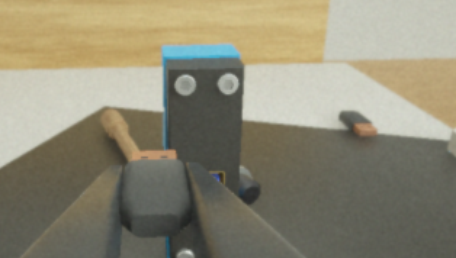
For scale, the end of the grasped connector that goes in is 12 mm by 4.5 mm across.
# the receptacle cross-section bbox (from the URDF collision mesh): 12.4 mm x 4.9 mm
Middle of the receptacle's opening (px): [205, 179]
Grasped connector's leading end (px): [154, 158]
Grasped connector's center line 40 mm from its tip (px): [155, 221]
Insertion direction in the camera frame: [-0.02, -0.41, 0.91]
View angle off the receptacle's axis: 26°
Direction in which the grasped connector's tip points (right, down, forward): [-0.01, -0.36, 0.93]
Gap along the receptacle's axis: 28.8 mm
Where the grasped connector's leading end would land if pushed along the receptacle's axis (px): [152, 124]
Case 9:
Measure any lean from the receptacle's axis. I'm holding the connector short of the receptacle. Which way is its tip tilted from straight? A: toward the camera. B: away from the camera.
B
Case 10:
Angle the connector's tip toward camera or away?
toward
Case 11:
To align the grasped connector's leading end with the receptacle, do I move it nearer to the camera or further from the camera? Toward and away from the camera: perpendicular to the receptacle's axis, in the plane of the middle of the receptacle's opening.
Further
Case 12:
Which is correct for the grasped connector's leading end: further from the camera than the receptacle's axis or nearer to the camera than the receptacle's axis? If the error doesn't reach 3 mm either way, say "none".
Nearer
